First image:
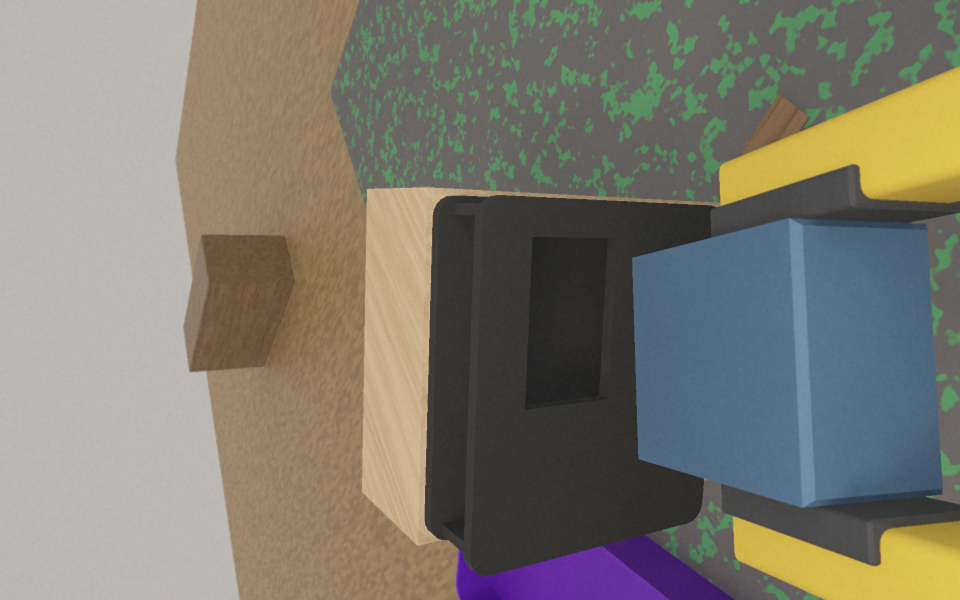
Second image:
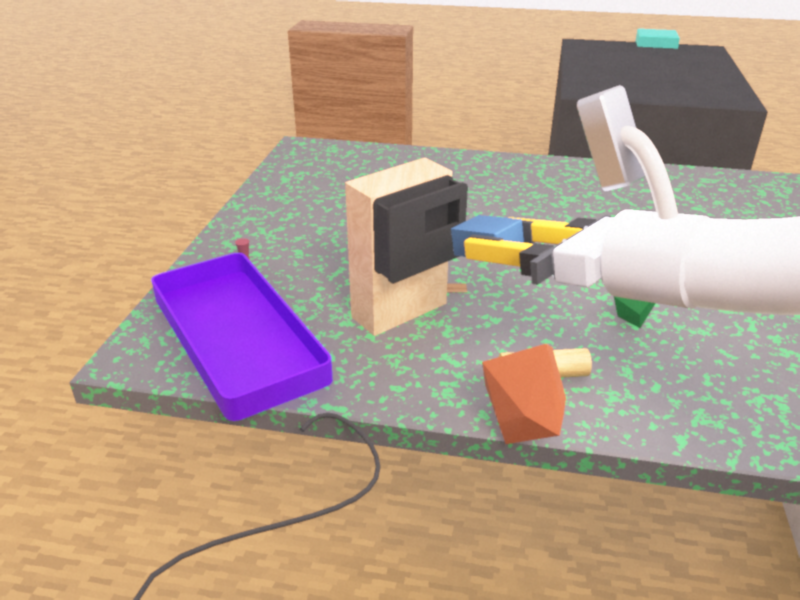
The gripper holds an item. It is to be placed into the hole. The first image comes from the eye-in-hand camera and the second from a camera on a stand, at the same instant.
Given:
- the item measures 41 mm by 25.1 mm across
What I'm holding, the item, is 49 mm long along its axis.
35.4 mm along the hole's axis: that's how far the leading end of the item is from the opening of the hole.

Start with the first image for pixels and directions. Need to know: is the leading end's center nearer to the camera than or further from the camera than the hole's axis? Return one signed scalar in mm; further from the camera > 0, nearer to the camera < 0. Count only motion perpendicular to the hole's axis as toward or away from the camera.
3.2
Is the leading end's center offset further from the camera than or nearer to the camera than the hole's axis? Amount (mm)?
further, 3.2 mm
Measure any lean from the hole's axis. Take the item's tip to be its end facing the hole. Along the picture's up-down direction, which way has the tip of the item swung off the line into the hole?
Downward
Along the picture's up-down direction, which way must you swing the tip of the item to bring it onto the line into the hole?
Upward
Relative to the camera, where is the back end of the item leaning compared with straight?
Toward the camera
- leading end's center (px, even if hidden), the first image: (685, 356)
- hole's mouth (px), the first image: (572, 322)
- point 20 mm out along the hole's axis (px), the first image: (626, 335)
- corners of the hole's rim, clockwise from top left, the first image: (532, 236), (617, 238), (608, 398), (524, 409)
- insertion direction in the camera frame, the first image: [-0.50, -0.12, 0.86]
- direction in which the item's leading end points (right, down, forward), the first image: [-0.28, 0.07, 0.96]
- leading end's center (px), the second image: (465, 234)
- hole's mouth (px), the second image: (442, 217)
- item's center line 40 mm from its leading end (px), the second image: (501, 239)
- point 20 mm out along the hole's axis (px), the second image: (456, 225)
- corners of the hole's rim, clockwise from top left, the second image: (425, 210), (459, 198), (458, 223), (424, 236)
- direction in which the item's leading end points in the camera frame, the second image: [-0.73, -0.16, 0.66]
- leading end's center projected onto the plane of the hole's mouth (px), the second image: (440, 220)
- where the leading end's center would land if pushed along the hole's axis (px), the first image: (580, 329)
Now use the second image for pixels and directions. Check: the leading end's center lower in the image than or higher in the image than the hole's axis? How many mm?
lower, 3.5 mm
